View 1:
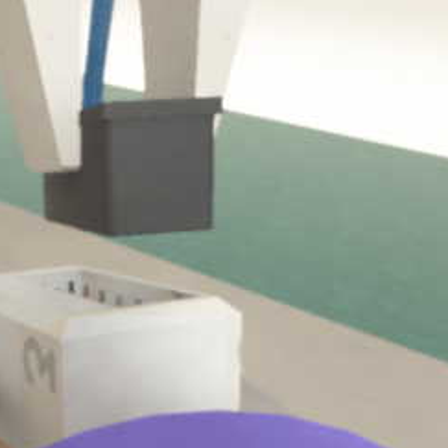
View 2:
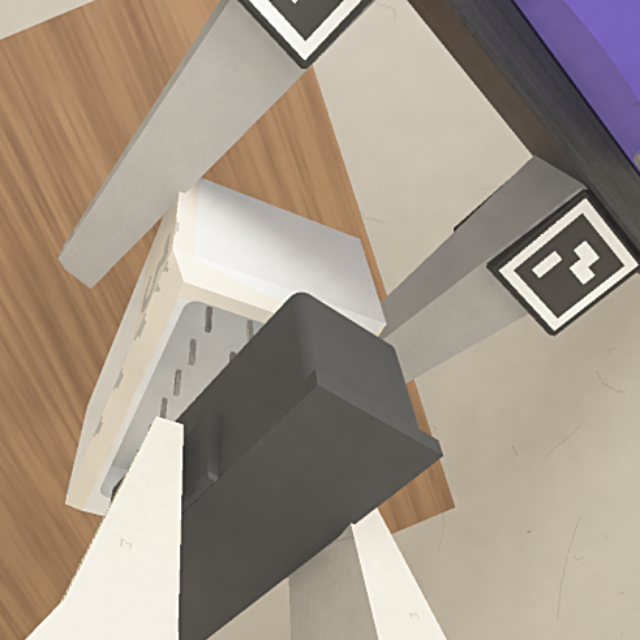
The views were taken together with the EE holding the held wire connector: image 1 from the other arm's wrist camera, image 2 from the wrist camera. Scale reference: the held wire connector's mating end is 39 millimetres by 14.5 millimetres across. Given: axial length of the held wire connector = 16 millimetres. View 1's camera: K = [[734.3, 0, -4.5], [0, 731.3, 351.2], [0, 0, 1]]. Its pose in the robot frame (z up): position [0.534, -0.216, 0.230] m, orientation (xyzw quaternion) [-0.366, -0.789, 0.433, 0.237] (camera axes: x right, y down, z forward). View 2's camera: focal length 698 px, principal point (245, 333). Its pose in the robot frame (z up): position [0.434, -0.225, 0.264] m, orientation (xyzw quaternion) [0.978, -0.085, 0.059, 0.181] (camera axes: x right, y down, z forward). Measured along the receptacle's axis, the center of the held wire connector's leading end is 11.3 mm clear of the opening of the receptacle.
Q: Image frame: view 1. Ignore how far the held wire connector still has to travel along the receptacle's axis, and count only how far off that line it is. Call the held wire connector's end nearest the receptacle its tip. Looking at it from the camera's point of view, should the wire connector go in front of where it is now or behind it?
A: behind
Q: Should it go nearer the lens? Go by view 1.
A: No
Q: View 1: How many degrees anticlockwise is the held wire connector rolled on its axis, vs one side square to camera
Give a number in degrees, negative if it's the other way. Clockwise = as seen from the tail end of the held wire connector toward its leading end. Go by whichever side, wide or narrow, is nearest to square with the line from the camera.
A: +17
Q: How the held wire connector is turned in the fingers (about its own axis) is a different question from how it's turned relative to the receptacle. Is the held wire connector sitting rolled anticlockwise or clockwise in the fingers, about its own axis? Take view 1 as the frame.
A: clockwise
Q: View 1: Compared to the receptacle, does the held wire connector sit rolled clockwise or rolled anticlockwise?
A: clockwise
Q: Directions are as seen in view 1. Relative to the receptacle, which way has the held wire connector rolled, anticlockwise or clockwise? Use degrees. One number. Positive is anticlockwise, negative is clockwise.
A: -13
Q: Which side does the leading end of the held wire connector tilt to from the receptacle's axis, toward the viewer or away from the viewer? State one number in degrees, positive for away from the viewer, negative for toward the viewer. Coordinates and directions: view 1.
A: 0
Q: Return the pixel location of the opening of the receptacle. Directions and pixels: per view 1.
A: (95, 285)
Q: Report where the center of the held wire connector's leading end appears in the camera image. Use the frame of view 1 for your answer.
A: (116, 224)
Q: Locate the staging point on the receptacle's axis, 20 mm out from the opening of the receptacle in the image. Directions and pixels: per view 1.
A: (92, 166)
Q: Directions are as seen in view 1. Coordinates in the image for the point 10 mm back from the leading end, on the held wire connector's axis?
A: (114, 156)
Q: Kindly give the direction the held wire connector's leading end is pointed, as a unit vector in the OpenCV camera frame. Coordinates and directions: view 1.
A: [0.06, 0.97, 0.24]
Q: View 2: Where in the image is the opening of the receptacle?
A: (188, 422)
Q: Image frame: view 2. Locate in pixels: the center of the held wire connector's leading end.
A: (243, 426)
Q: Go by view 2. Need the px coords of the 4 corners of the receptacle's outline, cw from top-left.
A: (187, 297), (298, 334), (189, 518), (97, 494)
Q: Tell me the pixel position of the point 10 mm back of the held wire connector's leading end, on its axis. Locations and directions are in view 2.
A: (244, 491)
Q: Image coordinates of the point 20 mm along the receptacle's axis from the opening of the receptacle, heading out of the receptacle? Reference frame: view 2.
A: (181, 540)
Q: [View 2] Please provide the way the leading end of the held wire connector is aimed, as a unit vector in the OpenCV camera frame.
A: [-0.02, -0.61, 0.80]
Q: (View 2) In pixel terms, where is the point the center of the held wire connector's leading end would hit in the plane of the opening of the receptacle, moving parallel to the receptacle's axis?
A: (241, 366)
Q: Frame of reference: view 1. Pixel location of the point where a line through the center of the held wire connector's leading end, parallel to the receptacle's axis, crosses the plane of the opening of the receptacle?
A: (117, 296)
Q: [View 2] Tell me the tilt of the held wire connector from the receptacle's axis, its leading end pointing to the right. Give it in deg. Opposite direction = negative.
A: 0
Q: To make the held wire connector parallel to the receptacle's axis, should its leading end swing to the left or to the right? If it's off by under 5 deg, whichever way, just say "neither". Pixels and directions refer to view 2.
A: neither
